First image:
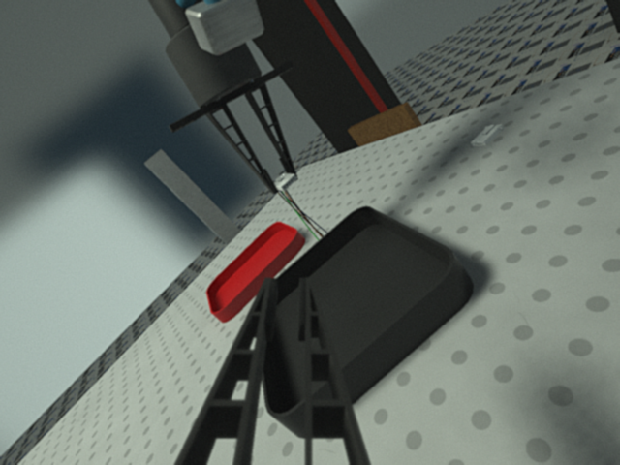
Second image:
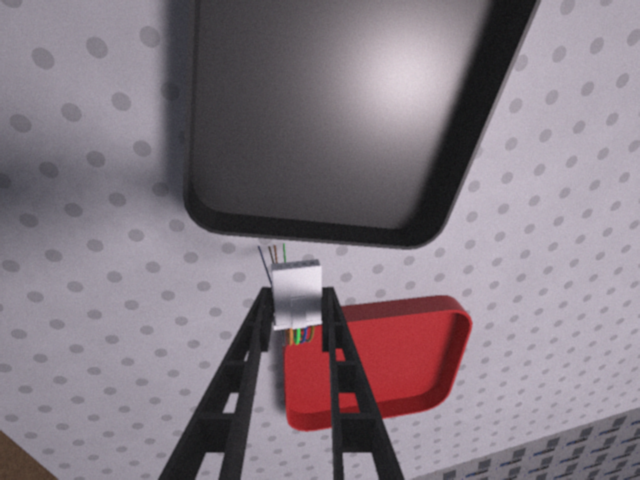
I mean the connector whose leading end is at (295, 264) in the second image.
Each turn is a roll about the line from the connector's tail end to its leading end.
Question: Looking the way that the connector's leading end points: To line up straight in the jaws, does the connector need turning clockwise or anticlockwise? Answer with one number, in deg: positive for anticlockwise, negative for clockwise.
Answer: +11
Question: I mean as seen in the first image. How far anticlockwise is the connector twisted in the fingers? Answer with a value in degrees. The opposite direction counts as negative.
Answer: +11
